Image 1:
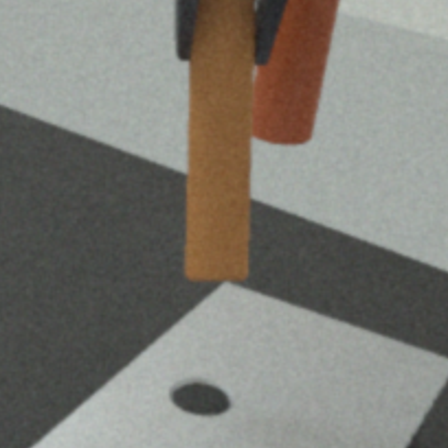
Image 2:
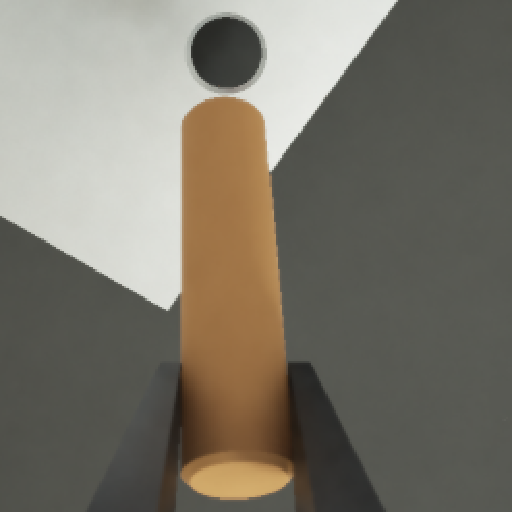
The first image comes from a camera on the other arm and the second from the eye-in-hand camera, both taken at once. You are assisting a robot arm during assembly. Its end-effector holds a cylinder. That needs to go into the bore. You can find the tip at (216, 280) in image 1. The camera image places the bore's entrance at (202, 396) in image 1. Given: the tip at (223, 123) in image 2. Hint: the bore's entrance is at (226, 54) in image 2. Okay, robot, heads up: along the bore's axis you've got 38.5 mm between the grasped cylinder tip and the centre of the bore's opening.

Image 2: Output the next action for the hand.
Swing the cylinder's back end 2° to the left and 27° toward the top of the picture, pivoting on its tip. Shift the cylinder 7.0 mm toward the top of the picture. Then guide it straight in.
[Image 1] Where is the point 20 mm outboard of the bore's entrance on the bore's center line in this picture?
(210, 344)
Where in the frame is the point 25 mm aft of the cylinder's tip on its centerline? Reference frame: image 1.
(218, 195)
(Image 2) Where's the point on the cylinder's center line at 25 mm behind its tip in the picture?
(227, 209)
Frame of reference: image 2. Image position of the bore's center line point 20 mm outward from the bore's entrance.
(225, 72)
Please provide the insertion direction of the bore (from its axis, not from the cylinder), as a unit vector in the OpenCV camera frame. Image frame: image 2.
[0.00, -0.42, 0.91]
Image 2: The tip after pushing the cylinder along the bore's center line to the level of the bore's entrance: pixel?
(225, 80)
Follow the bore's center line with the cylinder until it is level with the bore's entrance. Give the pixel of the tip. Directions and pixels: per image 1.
(200, 384)
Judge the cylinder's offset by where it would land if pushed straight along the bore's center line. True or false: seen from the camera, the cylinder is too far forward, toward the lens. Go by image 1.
False
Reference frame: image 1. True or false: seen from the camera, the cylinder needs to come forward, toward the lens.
True
